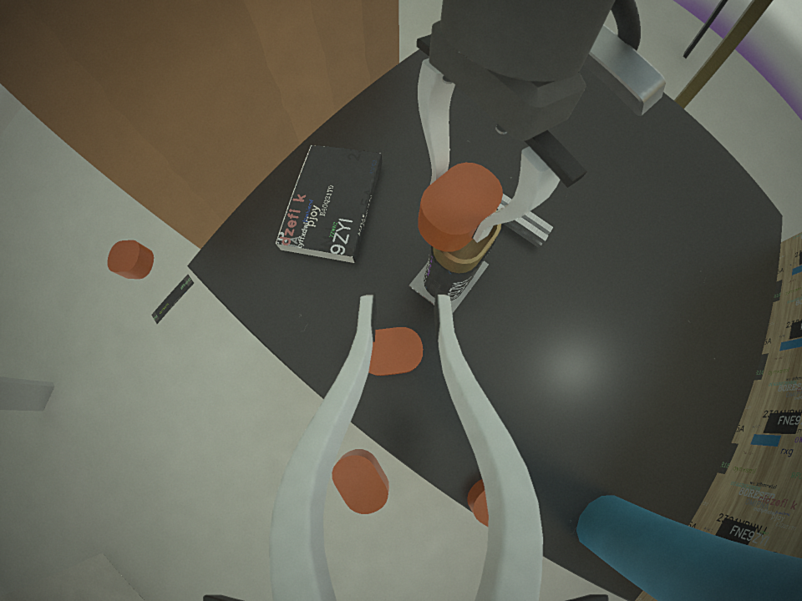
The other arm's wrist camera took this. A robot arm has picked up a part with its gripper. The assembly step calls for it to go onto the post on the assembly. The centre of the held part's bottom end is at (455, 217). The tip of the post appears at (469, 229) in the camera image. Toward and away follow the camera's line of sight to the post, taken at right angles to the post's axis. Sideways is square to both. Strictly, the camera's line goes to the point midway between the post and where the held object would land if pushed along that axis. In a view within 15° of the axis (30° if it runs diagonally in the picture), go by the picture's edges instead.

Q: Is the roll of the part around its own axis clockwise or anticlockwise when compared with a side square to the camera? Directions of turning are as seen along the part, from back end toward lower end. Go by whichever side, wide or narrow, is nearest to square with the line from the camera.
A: Clockwise
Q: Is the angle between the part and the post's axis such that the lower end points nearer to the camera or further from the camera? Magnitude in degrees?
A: 1° further
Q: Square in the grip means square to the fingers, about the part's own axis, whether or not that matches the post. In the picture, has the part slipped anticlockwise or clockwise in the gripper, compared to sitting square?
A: anticlockwise
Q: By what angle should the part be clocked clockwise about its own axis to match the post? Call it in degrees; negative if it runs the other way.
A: -8
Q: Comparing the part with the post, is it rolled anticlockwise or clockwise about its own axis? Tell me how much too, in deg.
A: 8° clockwise
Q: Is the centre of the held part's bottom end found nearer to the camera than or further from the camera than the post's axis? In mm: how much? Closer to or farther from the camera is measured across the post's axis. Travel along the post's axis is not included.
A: 4.0 mm further
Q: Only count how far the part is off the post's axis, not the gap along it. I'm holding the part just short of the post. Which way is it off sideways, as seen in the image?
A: Left.
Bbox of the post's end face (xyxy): [436, 198, 500, 263]
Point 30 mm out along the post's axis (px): (477, 210)
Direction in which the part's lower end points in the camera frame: [-0.02, 0.21, 0.98]
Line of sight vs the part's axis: 27°
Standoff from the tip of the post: 3.2 mm
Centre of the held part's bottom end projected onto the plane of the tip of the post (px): (454, 219)
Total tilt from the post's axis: 2°
